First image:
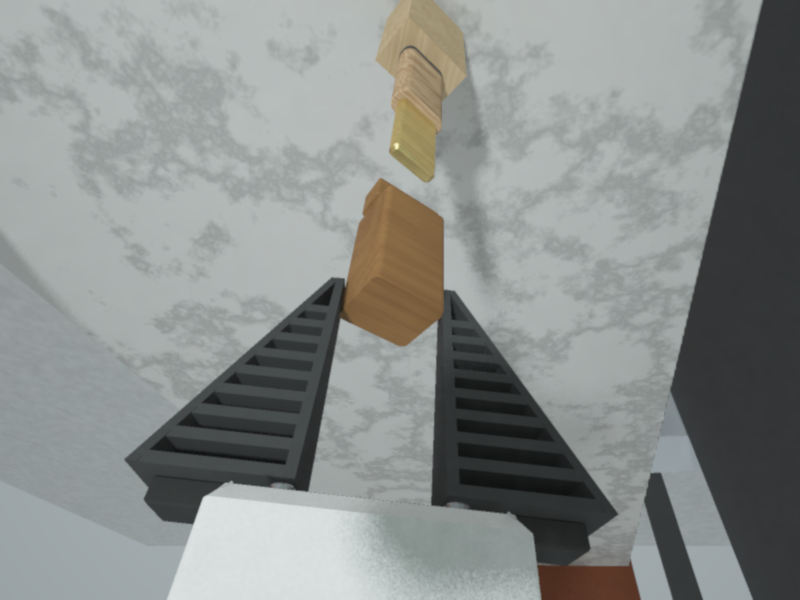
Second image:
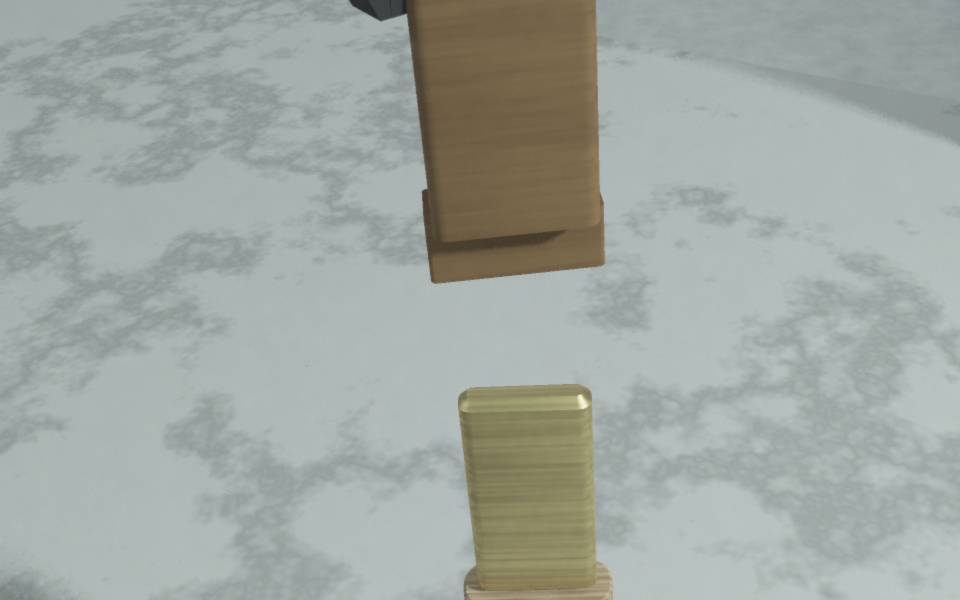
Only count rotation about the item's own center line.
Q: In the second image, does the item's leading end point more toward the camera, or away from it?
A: Away
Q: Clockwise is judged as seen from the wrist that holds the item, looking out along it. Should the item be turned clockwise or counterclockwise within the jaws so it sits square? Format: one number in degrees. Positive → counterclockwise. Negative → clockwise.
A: +29
